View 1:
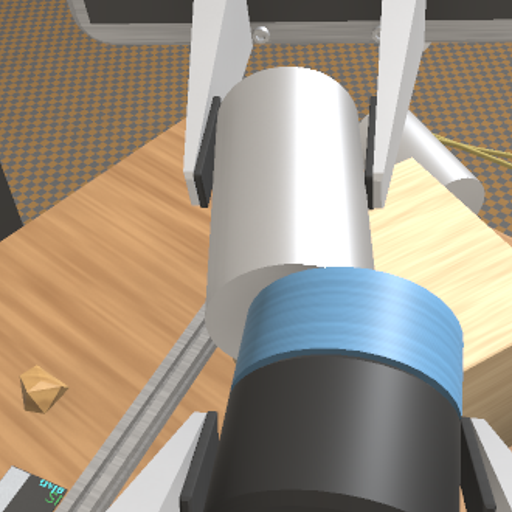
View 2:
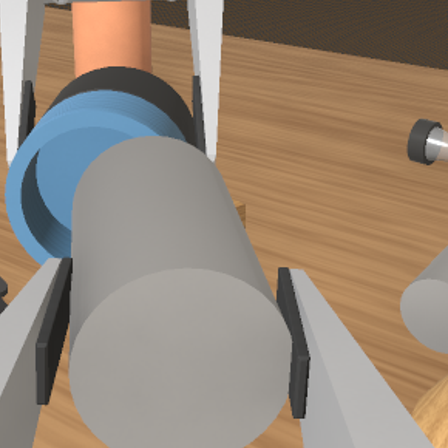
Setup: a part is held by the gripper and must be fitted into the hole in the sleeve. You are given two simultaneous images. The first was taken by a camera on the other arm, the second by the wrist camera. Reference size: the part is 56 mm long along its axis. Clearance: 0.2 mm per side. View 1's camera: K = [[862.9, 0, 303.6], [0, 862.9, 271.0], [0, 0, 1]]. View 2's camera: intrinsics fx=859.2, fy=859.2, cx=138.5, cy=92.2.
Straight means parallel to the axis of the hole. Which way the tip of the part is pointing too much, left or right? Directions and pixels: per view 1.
It points too much to the right.

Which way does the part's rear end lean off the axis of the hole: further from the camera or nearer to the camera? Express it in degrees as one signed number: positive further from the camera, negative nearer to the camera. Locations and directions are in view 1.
2

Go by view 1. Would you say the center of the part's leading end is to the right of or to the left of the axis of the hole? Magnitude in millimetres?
11 mm left

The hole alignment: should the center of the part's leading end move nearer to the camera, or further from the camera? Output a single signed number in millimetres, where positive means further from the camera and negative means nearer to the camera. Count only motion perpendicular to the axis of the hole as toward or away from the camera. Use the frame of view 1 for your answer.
-2

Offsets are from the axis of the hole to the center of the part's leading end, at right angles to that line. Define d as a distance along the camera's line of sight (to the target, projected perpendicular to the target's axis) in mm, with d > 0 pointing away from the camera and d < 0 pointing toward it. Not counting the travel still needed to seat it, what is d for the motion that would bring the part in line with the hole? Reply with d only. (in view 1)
-2

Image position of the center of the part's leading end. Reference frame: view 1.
(292, 321)

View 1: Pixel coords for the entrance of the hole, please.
(353, 337)

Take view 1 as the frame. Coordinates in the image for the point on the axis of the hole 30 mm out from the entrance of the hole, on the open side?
(368, 216)

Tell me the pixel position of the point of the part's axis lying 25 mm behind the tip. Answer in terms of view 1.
(290, 223)

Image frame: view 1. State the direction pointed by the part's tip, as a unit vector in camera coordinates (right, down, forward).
[0.03, 0.75, -0.66]

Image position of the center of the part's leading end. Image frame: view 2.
(151, 210)

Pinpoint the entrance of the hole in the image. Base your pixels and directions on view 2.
(97, 201)

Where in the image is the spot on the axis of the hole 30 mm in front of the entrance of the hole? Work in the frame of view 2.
(72, 266)

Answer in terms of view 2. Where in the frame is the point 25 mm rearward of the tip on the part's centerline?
(162, 268)

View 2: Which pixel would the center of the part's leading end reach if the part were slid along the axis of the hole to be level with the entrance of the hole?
(152, 205)

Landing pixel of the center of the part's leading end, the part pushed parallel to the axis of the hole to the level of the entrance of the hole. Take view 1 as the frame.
(290, 333)
